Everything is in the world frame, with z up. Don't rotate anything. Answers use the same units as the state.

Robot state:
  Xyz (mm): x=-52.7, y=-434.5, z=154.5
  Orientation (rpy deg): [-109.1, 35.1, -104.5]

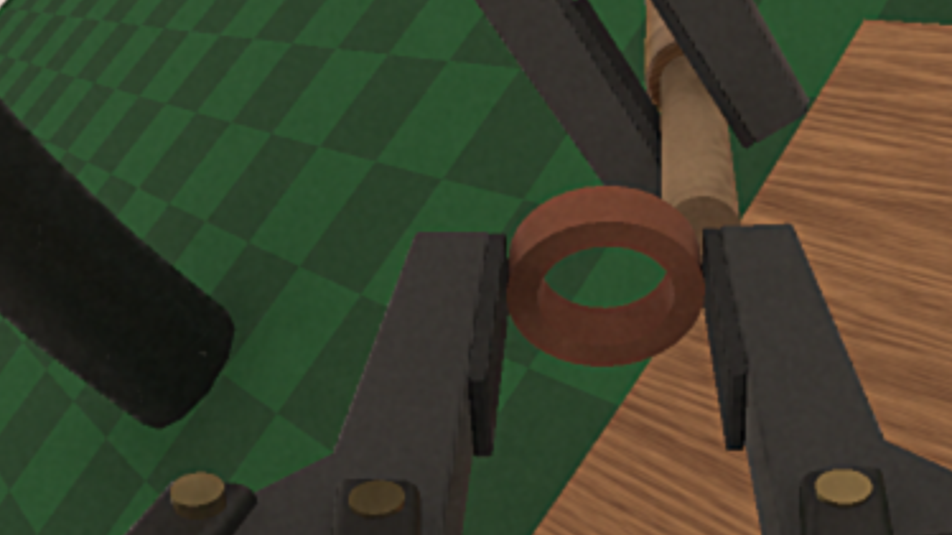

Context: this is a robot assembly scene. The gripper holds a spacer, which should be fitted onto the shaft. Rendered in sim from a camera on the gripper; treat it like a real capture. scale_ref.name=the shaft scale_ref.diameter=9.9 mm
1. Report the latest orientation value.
[-109.1, 35.1, -104.5]
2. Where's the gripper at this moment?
x=-52.7, y=-434.5, z=154.5
